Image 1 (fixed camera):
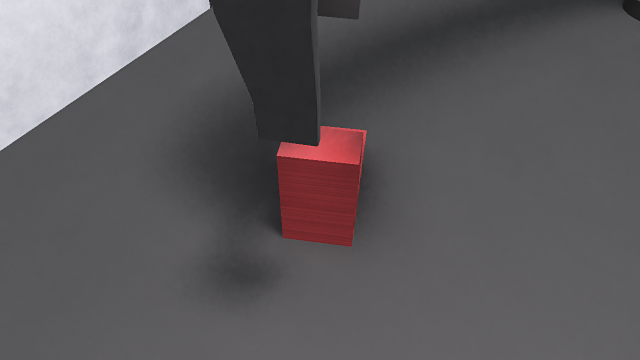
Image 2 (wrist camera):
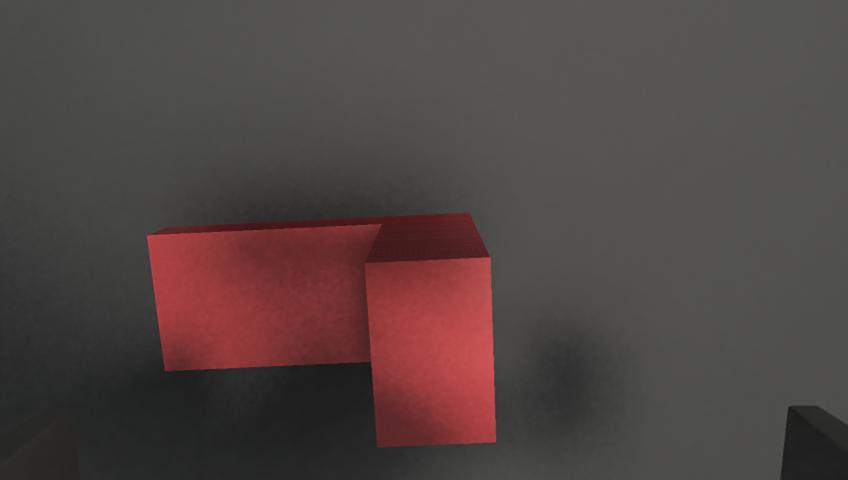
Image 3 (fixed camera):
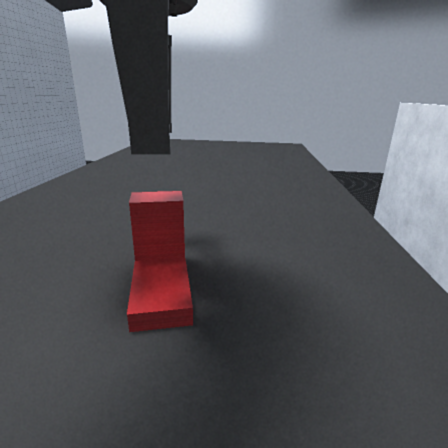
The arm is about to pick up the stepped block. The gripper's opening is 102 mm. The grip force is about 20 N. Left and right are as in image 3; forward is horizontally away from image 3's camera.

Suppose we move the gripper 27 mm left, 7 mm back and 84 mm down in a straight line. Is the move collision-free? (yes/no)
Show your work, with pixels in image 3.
Path of the gripper's tip: (156, 140) to (128, 242)
Height above the table: 110 mm to 26 mm
Nothing is in the way.
Answer: yes
